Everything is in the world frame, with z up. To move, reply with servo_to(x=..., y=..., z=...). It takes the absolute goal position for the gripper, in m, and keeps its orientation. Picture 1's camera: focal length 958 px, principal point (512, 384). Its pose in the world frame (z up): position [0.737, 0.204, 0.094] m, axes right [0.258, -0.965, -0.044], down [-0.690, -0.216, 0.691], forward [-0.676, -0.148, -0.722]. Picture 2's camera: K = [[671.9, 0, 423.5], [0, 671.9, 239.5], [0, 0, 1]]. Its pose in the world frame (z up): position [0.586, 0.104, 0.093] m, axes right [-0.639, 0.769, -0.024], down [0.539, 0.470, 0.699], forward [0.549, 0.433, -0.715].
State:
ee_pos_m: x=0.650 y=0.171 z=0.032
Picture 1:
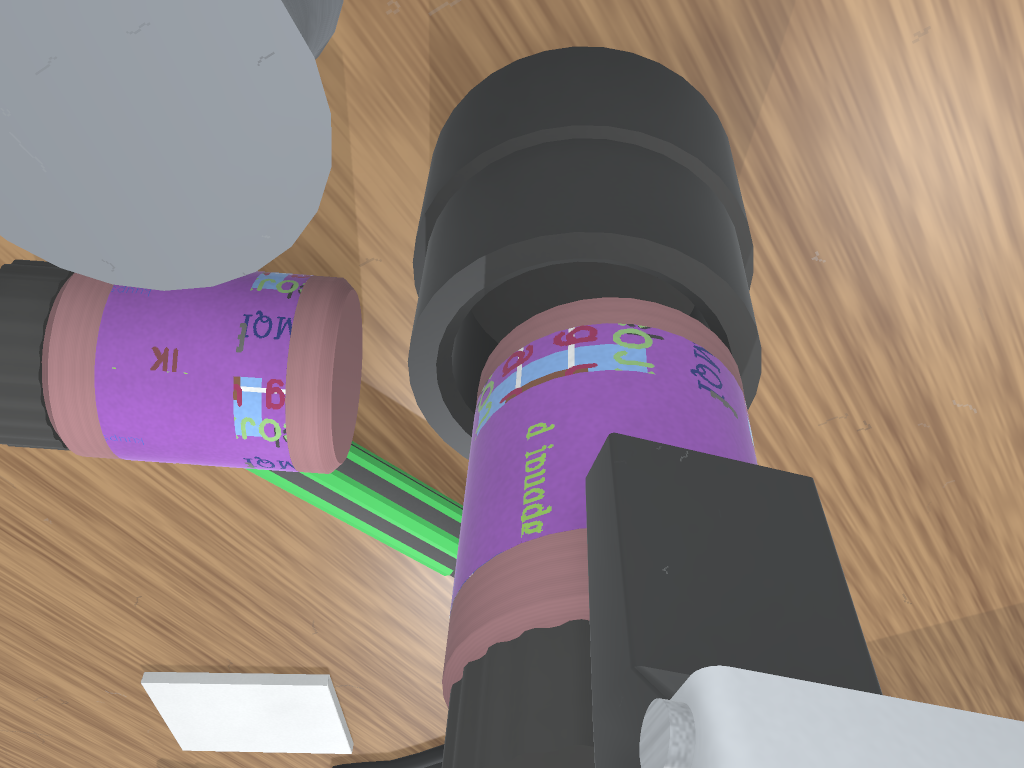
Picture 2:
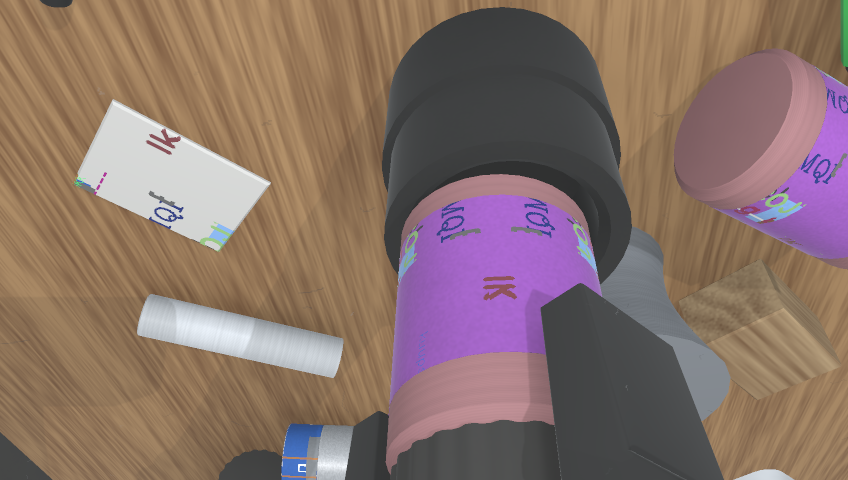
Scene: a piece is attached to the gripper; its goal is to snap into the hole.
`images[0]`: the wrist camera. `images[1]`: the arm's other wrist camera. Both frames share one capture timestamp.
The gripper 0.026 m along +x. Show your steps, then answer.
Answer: Now at x=0.650 y=0.171 z=0.032
Move by x=0.026 y=0.000 z=0.000
x: 0.650 + 0.026 = 0.676
y: 0.171 + 0.000 = 0.171
z: 0.032 + 0.000 = 0.032
Final answer: servo_to(x=0.676, y=0.171, z=0.032)
